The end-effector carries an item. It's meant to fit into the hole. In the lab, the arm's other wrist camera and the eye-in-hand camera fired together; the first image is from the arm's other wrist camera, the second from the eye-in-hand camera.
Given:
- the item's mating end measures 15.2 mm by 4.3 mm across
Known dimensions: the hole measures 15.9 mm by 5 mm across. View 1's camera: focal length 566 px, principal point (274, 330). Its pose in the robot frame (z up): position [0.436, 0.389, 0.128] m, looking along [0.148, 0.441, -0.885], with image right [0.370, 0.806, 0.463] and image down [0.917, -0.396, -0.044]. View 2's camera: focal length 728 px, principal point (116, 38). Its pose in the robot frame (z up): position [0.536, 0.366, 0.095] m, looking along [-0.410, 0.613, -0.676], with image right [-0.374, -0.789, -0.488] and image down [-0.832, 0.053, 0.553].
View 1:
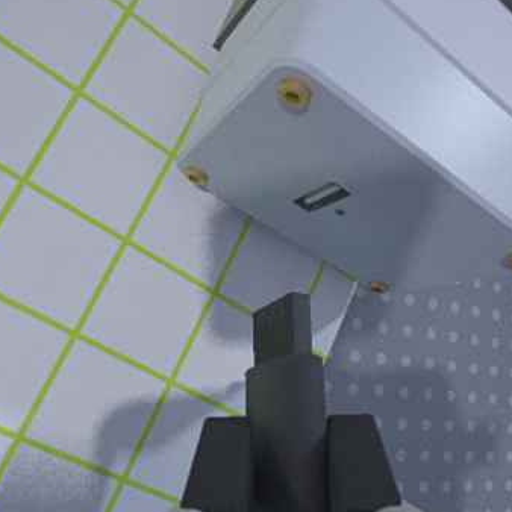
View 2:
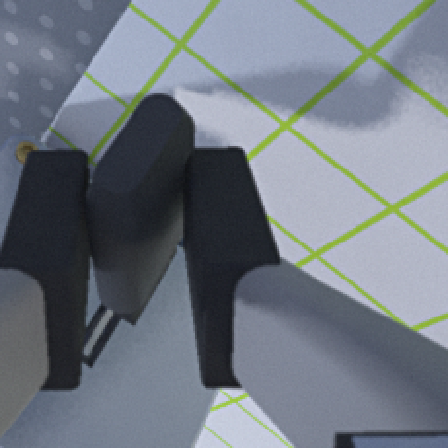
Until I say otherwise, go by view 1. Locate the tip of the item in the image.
(279, 303)
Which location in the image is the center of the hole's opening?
(320, 198)
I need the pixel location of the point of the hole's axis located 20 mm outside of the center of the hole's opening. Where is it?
(286, 285)
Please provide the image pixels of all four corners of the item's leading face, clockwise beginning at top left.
(251, 312), (290, 291), (310, 294), (270, 314)
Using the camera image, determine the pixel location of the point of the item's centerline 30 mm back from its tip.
(285, 461)
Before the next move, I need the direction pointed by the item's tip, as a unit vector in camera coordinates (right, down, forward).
[-0.03, -0.97, 0.25]
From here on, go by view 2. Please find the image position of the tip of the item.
(146, 282)
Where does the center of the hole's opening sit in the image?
(101, 326)
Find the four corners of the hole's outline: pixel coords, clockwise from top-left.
(111, 286), (131, 302), (91, 369), (70, 352)
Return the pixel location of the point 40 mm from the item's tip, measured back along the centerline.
(141, 165)
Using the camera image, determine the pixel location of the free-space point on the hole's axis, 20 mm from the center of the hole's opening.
(138, 291)
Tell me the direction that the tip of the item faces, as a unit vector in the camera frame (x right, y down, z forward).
[0.05, 0.64, 0.77]
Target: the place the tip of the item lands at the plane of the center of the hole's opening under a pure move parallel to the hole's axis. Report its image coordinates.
(101, 324)
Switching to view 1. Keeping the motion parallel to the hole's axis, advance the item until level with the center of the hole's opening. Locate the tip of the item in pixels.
(320, 199)
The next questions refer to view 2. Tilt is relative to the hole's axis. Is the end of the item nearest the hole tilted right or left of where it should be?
right
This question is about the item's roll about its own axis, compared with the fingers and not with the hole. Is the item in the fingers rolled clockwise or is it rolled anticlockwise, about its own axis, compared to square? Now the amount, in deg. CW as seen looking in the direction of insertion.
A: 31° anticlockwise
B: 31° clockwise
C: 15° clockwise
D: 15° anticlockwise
B
